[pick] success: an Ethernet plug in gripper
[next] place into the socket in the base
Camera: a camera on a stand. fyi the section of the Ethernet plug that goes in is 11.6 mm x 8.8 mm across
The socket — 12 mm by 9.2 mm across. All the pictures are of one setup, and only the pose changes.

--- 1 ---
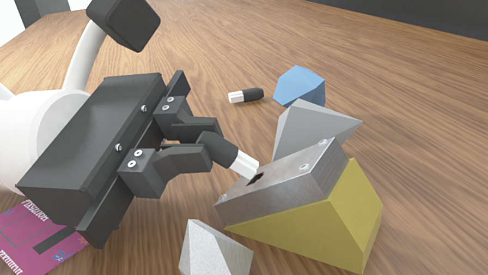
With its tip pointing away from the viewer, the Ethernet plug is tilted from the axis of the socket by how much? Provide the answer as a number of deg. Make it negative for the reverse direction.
6
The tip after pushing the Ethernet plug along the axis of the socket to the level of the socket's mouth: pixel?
[258, 177]

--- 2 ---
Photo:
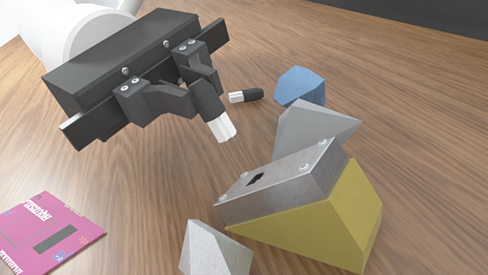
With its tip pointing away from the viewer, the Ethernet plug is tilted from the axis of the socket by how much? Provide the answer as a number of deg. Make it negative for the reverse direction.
8
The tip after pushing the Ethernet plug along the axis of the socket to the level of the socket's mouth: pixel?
[255, 177]

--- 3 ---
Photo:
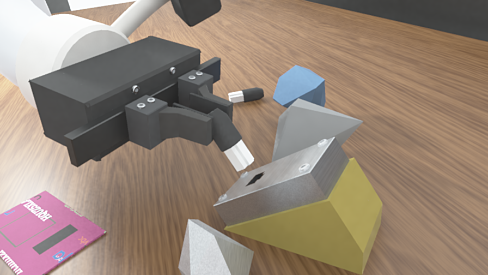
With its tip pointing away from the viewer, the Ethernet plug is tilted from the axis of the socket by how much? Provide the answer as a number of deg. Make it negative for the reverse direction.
0
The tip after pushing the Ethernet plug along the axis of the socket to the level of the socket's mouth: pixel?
[255, 178]

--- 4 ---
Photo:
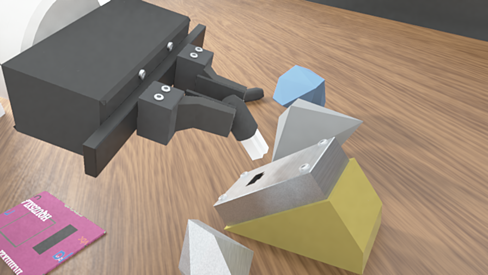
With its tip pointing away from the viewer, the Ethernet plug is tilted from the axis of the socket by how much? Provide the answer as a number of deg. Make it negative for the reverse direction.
18
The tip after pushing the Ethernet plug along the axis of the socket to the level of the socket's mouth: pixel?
[271, 171]

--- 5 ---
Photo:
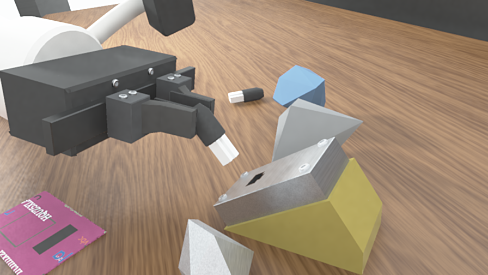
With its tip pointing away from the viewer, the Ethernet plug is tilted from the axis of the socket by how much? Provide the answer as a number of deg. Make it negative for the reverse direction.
-1
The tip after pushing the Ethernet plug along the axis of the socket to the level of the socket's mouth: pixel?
[247, 184]

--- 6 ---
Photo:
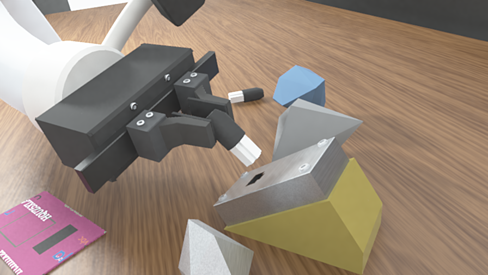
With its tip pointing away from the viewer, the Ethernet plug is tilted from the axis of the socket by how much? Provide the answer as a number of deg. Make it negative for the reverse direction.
0
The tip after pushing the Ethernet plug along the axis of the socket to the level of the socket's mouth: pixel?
[263, 172]

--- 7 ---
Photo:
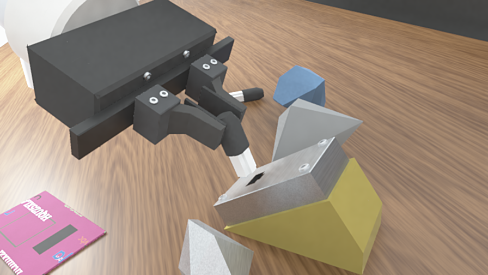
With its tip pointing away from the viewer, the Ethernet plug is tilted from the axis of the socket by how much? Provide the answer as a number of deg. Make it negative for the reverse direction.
14
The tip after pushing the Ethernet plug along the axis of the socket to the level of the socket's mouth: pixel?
[253, 180]
